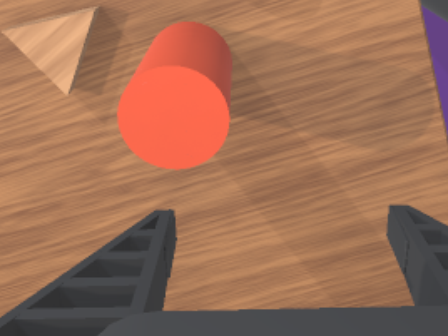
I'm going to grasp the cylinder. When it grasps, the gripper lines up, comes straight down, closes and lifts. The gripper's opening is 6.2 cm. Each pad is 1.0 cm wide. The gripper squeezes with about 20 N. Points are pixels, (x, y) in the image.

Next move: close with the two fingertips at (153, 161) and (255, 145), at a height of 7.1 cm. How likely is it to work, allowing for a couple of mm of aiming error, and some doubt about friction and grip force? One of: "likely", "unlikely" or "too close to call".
unlikely
